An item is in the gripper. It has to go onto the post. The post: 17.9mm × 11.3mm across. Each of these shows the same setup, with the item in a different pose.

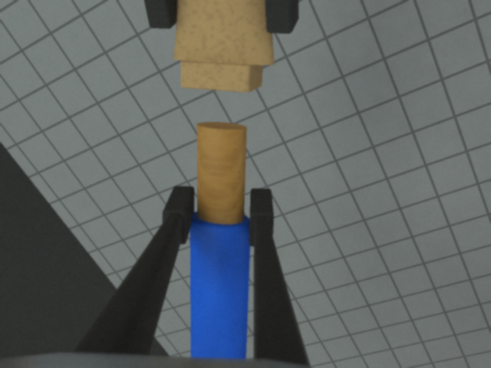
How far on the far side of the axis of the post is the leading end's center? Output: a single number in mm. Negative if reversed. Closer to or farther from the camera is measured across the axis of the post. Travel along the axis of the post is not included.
0.0

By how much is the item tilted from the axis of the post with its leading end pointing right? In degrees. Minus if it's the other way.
0

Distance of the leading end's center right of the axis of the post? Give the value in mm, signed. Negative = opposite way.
0.0
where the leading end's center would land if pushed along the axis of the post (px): [221, 125]

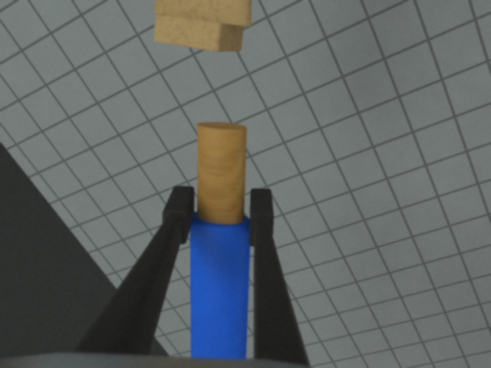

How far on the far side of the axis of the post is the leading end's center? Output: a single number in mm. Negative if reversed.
-2.2

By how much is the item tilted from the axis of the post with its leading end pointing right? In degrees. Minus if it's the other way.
-5

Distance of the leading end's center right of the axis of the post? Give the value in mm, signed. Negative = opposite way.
-8.1
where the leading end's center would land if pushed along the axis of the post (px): [198, 126]

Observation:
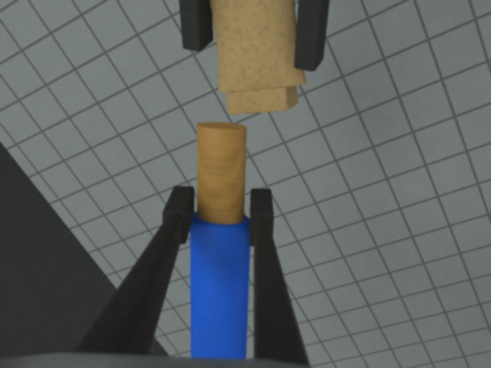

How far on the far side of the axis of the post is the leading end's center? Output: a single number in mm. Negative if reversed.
20.9

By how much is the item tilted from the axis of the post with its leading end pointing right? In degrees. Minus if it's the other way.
9

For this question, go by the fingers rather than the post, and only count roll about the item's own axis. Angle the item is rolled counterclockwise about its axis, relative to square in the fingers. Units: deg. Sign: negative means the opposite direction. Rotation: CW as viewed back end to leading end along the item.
2

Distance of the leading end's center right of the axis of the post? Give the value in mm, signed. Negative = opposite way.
15.1
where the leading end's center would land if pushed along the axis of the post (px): [263, 115]

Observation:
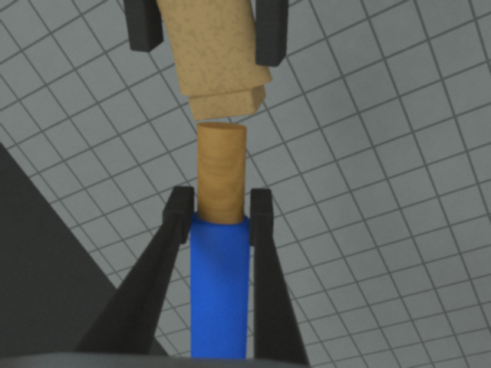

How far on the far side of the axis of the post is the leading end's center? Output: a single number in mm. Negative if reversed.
10.5

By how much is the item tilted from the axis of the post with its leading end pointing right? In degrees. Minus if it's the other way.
15

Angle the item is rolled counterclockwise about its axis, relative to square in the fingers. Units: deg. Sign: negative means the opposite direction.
2

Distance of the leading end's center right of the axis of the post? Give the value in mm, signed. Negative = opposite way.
3.1
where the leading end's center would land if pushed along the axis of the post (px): [230, 119]

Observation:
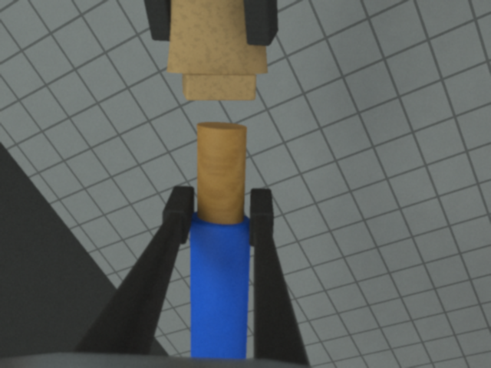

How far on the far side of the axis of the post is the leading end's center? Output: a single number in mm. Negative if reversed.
6.0

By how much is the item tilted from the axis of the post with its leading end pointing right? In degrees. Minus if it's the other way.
0

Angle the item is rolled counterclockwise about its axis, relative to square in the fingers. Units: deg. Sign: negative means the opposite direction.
28

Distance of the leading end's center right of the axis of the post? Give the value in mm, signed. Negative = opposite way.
-1.4
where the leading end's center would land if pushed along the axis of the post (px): [217, 122]
